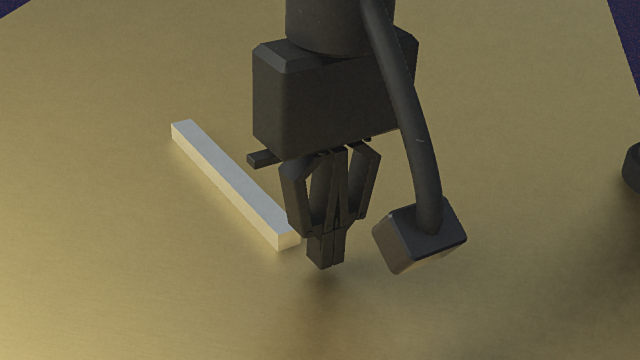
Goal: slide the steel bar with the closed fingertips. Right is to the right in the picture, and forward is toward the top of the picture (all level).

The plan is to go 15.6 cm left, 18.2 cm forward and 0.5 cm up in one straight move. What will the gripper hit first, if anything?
The steel bar
